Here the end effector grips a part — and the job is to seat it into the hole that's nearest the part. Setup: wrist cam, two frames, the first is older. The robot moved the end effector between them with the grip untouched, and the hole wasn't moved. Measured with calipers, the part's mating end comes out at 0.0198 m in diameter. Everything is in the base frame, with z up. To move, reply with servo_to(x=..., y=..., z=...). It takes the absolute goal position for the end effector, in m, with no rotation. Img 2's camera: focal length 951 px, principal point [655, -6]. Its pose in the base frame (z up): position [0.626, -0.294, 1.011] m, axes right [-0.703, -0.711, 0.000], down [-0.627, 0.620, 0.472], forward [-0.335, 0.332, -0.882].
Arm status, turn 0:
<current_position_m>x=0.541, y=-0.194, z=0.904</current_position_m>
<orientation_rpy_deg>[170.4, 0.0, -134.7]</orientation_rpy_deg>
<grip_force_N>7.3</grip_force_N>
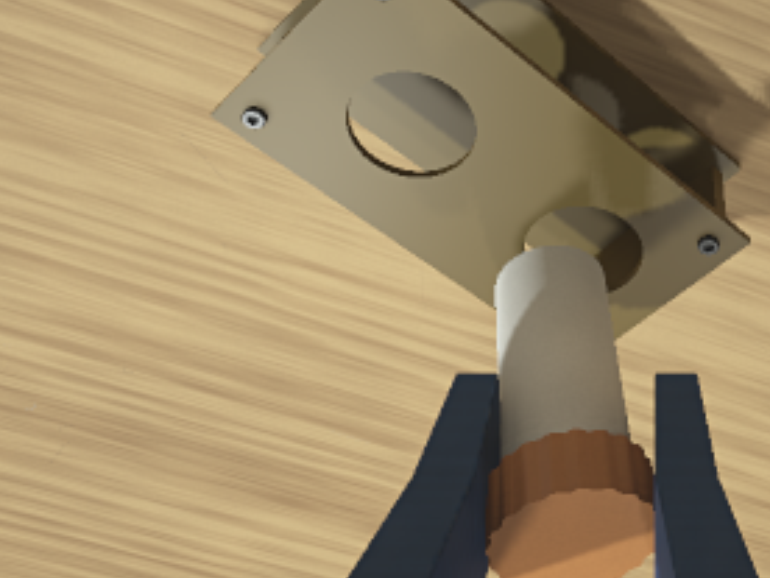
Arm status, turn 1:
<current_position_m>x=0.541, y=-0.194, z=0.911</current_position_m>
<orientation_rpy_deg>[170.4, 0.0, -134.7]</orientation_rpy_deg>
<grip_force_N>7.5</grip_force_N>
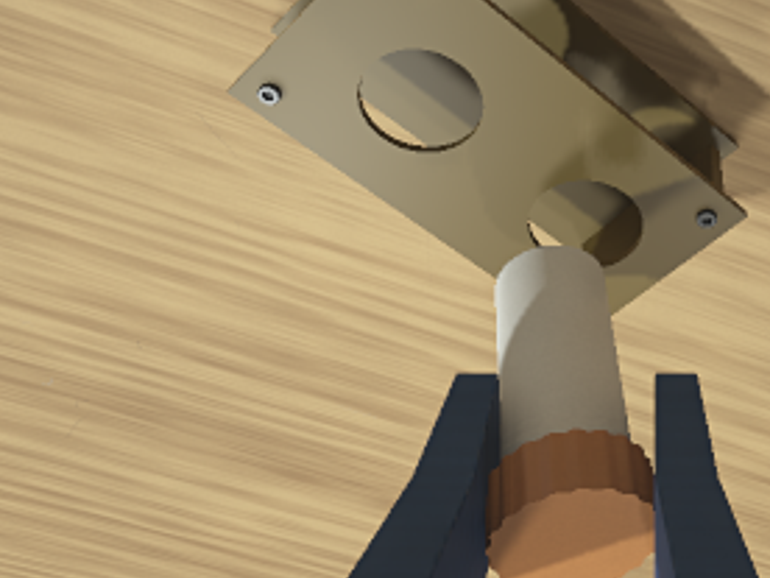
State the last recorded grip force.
7.5 N

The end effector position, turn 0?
x=0.541, y=-0.194, z=0.904

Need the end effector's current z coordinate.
0.911 m

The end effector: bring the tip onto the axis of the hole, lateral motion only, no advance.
servo_to(x=0.539, y=-0.201, z=0.911)

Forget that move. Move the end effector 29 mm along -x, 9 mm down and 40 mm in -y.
servo_to(x=0.512, y=-0.234, z=0.902)
